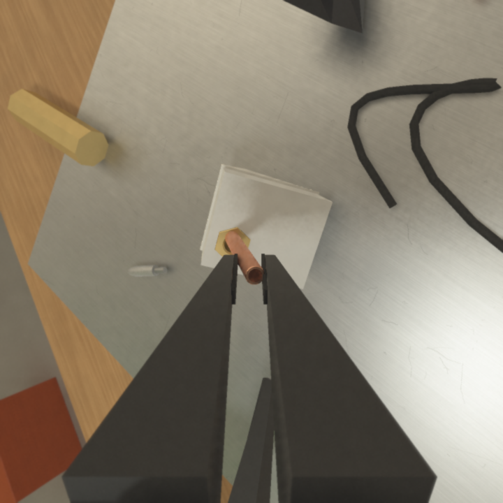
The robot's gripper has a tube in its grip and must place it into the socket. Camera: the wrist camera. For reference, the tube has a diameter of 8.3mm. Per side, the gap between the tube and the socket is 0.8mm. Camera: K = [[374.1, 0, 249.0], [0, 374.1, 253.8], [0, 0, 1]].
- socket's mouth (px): (232, 245)
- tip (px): (232, 238)
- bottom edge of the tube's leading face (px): (232, 245)
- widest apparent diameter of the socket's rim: 17 px
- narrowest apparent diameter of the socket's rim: 16 px
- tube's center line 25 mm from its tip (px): (239, 249)
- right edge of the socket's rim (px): (241, 244)
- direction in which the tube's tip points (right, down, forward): [-0.19, -0.28, 0.94]
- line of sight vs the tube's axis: 16 deg
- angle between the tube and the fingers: 14 deg
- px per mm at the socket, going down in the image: 1.6
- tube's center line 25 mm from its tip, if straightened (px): (234, 249)
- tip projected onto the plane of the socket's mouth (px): (232, 237)
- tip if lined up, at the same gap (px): (232, 245)

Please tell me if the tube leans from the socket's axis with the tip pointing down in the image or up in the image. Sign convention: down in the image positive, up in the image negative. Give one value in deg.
0

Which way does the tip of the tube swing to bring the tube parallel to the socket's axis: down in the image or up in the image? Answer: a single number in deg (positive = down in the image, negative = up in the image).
0

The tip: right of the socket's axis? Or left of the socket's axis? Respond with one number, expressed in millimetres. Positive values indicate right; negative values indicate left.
-0.3

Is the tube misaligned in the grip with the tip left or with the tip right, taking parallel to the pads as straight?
left

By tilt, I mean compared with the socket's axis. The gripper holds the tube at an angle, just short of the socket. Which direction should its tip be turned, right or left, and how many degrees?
Right, 6 degrees

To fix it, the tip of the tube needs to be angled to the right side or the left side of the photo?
It needs to be angled to the right side.

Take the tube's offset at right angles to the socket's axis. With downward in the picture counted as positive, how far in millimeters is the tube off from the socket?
-4.3 mm

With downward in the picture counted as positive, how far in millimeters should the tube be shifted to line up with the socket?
+4.3 mm
